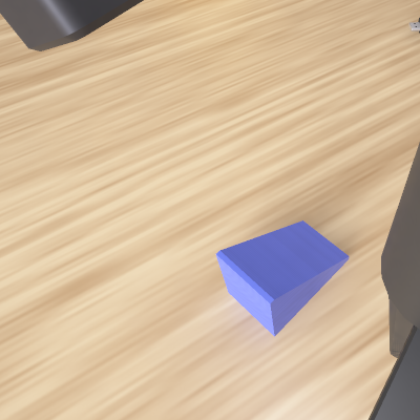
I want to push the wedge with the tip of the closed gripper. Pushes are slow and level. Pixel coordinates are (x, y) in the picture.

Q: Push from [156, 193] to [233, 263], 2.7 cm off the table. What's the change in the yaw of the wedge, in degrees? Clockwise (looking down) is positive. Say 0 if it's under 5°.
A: -17
